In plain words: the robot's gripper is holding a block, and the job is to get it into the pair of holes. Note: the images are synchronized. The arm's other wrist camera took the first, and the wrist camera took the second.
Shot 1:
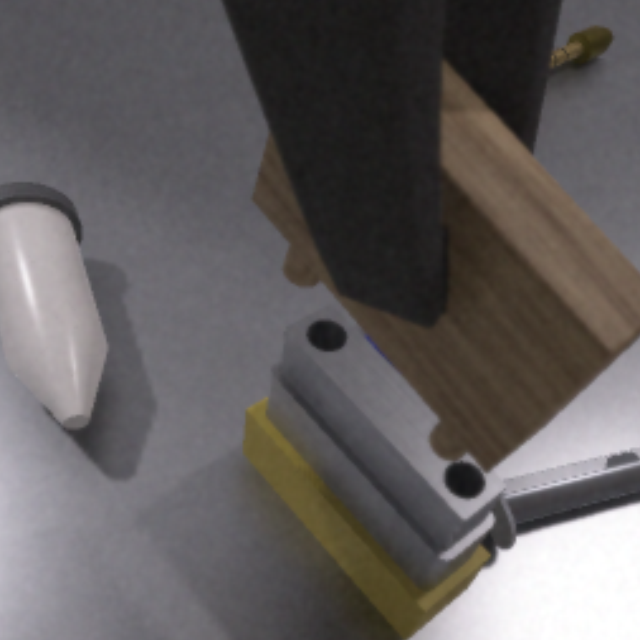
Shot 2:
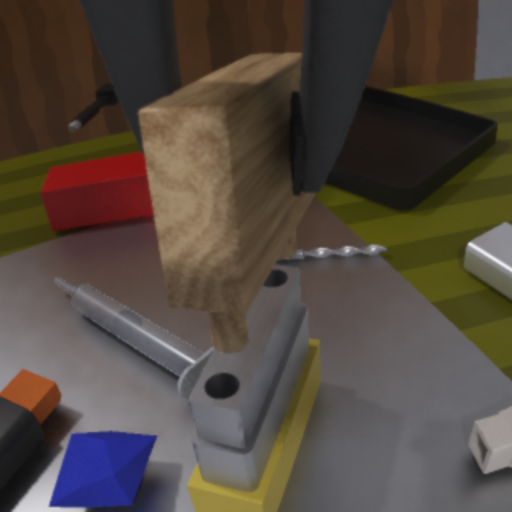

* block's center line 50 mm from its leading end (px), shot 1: (477, 177)
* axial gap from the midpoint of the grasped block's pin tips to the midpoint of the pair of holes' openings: 16 mm

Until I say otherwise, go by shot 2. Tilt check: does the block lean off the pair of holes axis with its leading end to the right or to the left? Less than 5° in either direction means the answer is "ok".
ok
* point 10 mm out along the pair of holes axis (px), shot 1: (403, 377)
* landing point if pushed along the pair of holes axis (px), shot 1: (359, 403)
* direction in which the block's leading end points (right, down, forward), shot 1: [-0.37, 0.45, 0.81]
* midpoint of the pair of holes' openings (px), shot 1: (393, 405)
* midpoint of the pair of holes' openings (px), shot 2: (249, 327)
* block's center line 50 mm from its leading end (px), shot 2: (242, 90)
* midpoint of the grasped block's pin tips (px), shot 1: (373, 356)
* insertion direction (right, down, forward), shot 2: [0.09, 0.77, 0.63]
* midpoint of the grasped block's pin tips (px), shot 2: (259, 293)

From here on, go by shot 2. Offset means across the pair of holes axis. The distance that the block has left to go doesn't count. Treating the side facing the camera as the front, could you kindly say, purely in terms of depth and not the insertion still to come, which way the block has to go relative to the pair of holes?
Toward the back

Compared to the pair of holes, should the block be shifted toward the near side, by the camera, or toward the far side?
Toward the far side, 6 mm.
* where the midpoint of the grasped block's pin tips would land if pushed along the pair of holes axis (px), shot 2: (264, 341)

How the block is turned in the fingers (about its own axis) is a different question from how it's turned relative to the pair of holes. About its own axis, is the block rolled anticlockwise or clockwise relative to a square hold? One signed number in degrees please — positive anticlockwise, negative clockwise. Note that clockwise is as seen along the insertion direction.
-18

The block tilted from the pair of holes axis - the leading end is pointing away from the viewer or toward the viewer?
toward

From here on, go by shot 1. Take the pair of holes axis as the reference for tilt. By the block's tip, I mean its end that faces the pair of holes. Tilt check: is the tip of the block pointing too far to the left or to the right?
left

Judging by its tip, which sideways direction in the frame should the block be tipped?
Right
